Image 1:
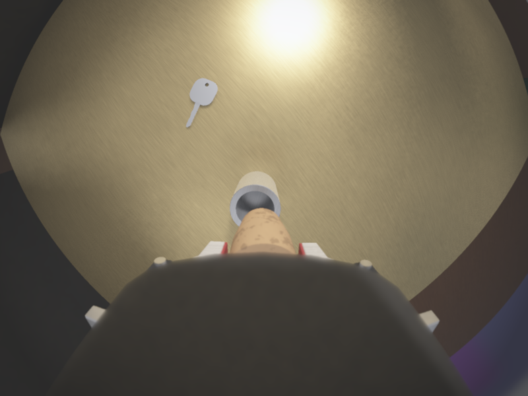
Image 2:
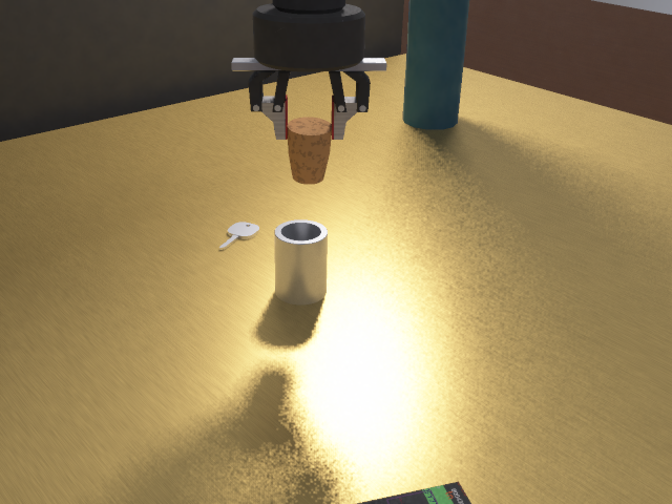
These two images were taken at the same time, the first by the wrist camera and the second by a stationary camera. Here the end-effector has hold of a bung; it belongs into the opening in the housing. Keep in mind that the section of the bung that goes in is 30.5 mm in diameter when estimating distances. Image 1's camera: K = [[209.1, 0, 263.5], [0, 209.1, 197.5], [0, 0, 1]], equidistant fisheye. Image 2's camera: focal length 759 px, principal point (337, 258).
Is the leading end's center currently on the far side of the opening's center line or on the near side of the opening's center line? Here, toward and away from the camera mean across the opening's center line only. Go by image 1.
Near side

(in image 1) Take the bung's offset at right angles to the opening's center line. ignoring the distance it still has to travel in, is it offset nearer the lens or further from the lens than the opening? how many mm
nearer the lens, 6.3 mm

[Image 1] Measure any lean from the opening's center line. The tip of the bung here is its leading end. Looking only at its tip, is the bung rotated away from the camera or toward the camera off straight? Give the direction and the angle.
Toward the camera, 4.3°

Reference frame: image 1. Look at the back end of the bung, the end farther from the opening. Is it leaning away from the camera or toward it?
Away

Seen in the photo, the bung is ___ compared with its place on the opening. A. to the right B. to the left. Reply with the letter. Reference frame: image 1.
A

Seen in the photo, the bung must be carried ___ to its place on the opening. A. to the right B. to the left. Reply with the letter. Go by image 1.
B
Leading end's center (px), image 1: (261, 226)
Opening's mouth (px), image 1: (255, 209)
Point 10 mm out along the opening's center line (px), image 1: (254, 214)
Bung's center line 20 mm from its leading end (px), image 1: (262, 245)
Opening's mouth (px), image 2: (301, 231)
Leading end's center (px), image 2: (308, 177)
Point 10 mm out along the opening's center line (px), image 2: (301, 219)
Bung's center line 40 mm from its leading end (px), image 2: (309, 127)
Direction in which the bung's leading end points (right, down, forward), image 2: [-0.05, 0.83, 0.55]
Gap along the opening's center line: 42.6 mm
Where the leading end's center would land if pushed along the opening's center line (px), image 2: (307, 227)
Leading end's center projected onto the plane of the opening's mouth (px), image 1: (261, 202)

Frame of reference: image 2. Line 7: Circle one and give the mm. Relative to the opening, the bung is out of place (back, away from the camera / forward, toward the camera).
Back, away from the camera, 6.1 mm

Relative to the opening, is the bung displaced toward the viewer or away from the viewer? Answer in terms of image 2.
Away from the viewer
